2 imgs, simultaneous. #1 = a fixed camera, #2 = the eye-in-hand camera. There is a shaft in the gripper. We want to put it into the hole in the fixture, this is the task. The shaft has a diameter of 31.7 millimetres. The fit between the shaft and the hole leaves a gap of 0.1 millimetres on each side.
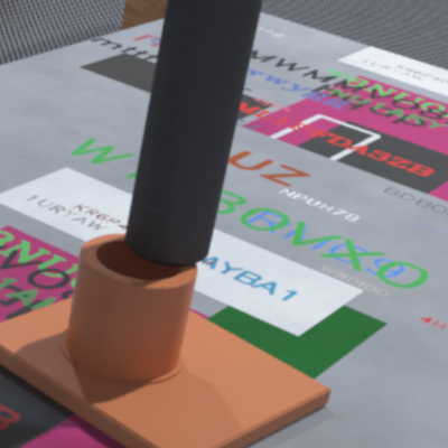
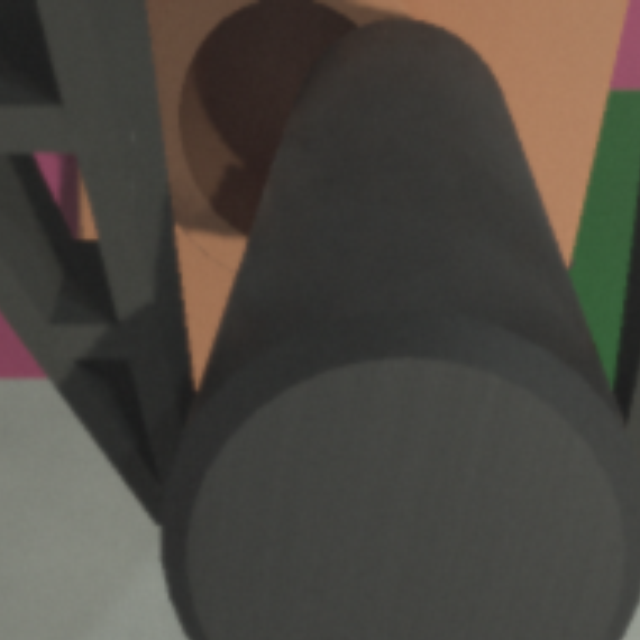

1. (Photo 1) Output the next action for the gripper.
Shift the shaft 8.9 mm to the left and 12.5 mm toward the viewer. Then push it straight in.
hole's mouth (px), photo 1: (139, 259)
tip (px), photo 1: (165, 249)
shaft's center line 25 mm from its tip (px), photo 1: (177, 188)
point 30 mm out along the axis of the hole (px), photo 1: (153, 184)
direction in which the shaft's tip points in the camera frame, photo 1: [-0.12, 0.87, 0.47]
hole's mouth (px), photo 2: (292, 130)
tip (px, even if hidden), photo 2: (400, 146)
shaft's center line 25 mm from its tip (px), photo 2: (400, 189)
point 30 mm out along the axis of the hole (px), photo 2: (276, 181)
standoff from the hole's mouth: 0.2 mm
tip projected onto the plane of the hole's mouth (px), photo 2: (400, 146)
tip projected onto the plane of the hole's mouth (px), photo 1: (165, 249)
